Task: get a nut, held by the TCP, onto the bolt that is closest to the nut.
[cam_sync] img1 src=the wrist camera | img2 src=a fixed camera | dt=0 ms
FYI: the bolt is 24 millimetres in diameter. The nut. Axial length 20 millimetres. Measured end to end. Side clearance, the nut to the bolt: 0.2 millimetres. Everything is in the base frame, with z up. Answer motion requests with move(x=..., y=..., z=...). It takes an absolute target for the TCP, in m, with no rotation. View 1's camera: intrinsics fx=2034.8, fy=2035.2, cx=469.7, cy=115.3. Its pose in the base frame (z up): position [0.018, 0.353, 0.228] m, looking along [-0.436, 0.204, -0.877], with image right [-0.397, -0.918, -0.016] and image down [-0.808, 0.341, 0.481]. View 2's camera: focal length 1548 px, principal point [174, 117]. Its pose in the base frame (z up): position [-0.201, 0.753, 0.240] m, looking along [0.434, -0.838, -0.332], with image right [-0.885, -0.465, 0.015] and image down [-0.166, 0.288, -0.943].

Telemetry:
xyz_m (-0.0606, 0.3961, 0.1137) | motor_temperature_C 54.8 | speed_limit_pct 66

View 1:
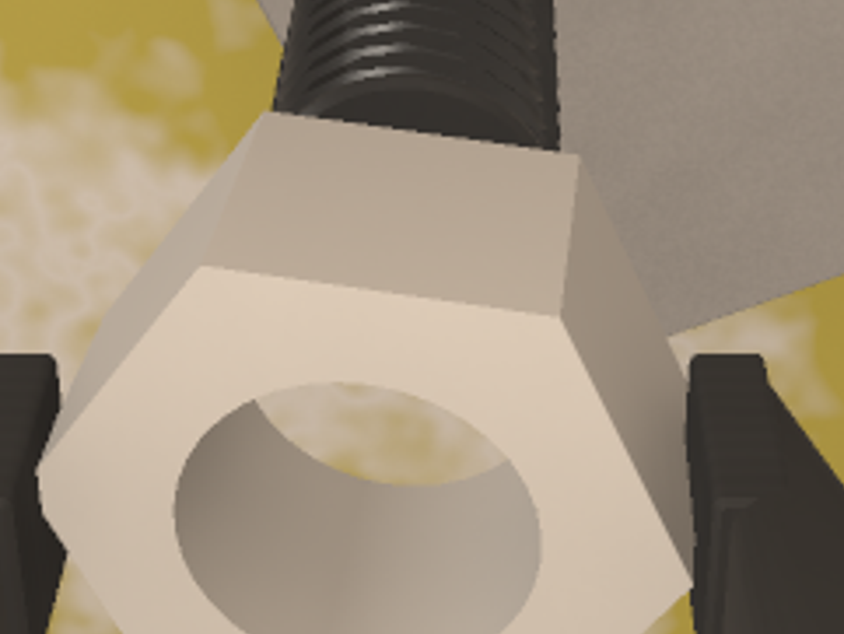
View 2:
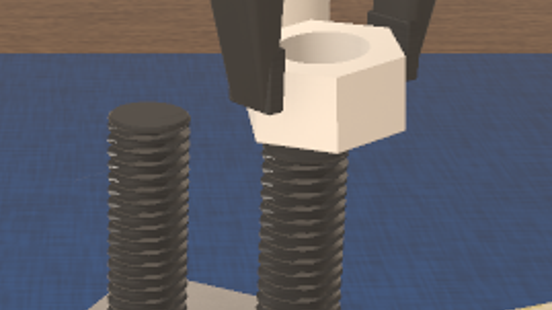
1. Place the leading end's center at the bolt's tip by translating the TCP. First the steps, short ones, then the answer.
Now at (-0.0606, 0.3961, 0.1137)
Move by (0.0063, -0.0031, -0.0084)
x: -0.0606 + 0.0063 = -0.0543
y: 0.3961 - 0.0031 = 0.3930
z: 0.1137 - 0.0084 = 0.1053
Final answer: move(x=-0.0543, y=0.3930, z=0.1053)
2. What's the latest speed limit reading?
66%
